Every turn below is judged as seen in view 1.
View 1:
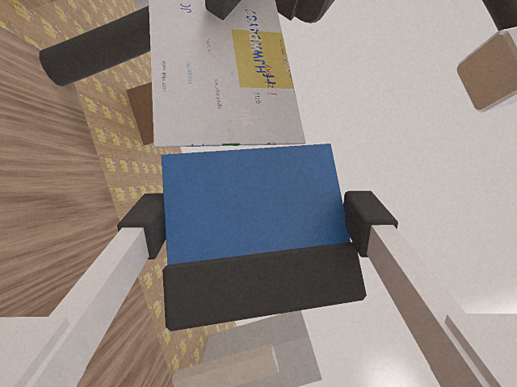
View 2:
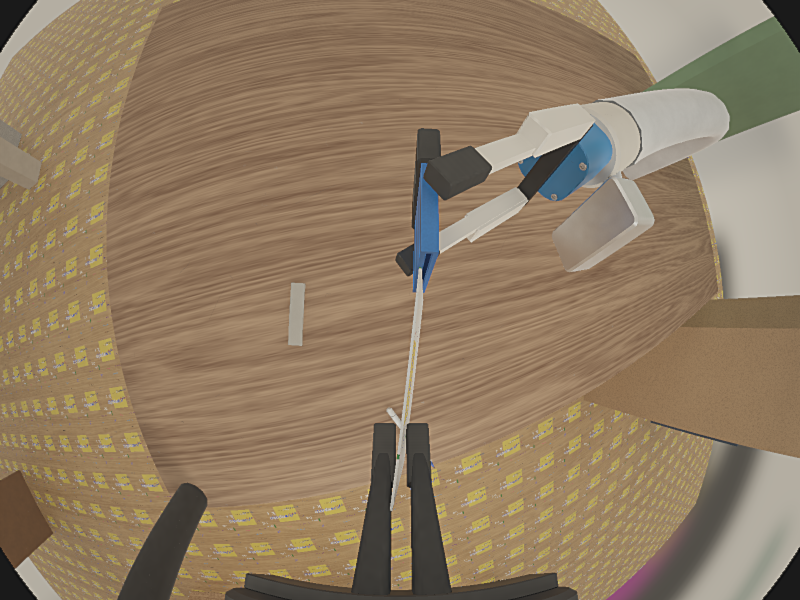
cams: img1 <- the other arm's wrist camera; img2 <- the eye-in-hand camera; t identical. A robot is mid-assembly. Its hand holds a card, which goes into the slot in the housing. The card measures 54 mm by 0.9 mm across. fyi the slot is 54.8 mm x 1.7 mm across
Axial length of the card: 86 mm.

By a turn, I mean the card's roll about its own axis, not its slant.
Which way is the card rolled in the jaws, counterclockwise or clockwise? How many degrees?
clockwise, 5 degrees

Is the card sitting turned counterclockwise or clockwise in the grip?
clockwise
